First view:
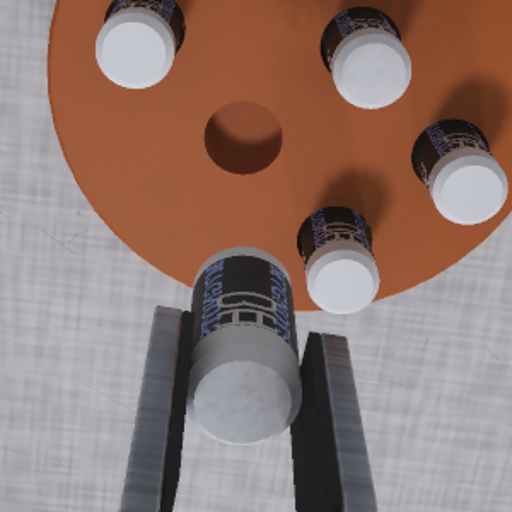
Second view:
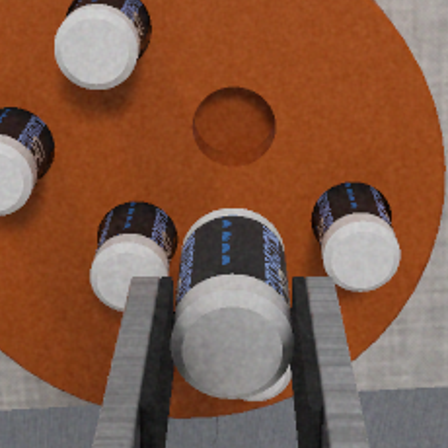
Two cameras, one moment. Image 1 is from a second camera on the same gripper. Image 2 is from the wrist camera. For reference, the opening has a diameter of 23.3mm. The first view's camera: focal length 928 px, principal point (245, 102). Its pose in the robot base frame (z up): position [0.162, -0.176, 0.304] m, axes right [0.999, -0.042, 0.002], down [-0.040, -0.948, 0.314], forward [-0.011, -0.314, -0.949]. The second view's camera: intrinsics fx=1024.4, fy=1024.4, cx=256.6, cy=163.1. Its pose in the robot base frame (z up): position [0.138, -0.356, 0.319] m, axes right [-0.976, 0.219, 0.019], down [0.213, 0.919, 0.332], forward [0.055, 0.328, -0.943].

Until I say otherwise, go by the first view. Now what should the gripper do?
It's lined up and straight, so push it straight in.
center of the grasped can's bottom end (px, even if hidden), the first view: (242, 286)
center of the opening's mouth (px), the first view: (243, 138)
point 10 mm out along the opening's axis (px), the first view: (243, 150)
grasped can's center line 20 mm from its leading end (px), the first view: (242, 339)
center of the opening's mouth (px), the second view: (234, 127)
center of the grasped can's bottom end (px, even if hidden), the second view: (233, 251)
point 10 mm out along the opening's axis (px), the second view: (234, 138)
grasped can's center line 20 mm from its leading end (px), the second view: (232, 297)
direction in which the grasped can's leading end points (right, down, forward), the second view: [-0.02, -0.34, 0.94]
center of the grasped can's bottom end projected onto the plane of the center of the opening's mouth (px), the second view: (234, 124)
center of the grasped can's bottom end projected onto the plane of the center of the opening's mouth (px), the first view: (242, 140)
